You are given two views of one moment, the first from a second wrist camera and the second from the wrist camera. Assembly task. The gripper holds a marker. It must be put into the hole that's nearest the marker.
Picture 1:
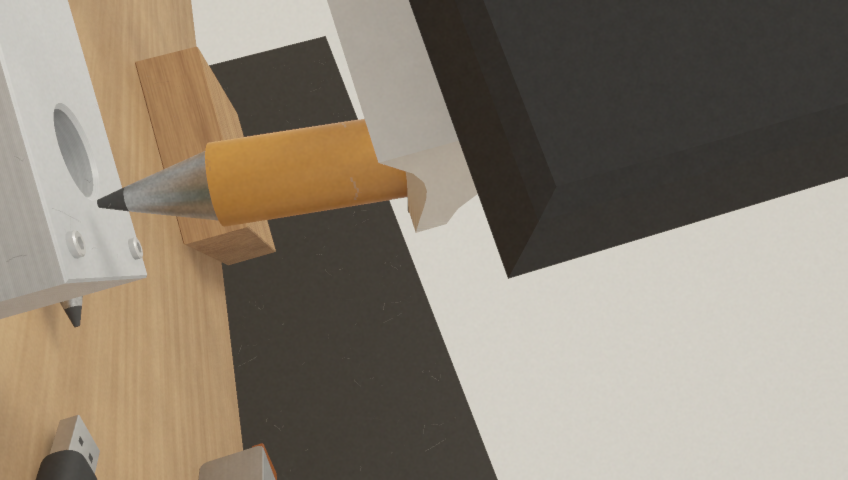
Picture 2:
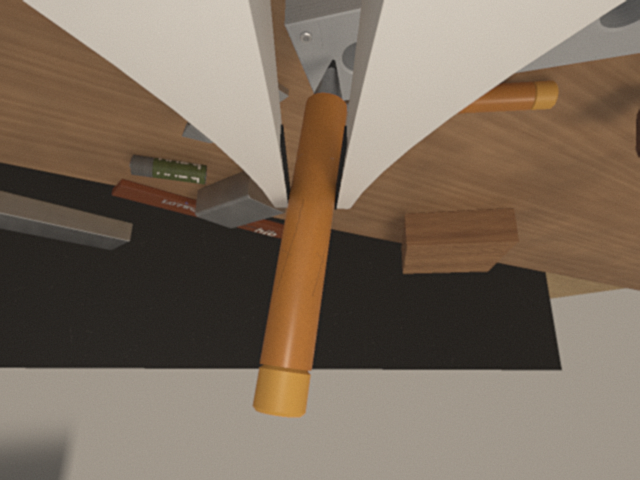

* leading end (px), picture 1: (98, 203)
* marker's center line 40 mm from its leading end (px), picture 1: (345, 164)
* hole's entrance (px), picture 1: (77, 152)

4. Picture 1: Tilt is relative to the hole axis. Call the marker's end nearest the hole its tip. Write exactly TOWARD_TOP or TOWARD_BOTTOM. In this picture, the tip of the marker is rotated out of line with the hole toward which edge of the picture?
TOWARD_TOP

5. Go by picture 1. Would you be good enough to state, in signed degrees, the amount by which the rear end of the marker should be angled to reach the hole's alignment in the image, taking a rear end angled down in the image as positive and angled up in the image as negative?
-6°
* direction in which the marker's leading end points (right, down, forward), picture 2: [0.14, -0.94, 0.31]
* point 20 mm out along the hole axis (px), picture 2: (364, 107)
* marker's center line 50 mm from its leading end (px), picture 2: (313, 191)
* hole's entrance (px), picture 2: (363, 59)

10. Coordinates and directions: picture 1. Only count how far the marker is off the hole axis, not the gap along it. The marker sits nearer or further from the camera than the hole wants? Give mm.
Nearer, 6 mm.

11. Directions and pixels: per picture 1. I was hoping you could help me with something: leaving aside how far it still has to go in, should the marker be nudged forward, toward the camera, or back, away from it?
back
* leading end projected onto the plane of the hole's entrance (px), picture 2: (333, 56)
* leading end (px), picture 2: (333, 61)
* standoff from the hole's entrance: 2 mm

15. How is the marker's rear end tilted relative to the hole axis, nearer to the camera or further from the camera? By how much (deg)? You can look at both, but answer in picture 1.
nearer, 4°

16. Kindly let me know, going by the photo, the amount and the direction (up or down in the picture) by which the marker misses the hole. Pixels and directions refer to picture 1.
Down, 9 mm
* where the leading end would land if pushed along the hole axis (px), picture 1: (85, 207)
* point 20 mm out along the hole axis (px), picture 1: (197, 121)

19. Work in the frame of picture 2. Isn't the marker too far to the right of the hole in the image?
No

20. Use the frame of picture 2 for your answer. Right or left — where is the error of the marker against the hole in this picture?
Left

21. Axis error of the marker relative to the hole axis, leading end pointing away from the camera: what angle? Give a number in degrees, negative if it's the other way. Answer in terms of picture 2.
1

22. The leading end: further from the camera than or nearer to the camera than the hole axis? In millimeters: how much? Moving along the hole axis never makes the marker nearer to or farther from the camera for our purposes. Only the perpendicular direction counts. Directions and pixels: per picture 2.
nearer, 2 mm

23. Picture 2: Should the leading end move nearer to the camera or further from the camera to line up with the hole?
further
